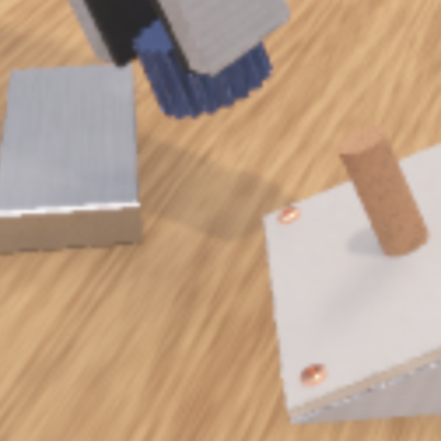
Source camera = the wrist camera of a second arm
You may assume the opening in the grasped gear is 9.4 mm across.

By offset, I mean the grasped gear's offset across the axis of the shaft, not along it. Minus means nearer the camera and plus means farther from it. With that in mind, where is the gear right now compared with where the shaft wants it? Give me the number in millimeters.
+40 mm
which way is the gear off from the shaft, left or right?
left
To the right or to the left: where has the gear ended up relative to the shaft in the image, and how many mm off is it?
To the left, 20 mm
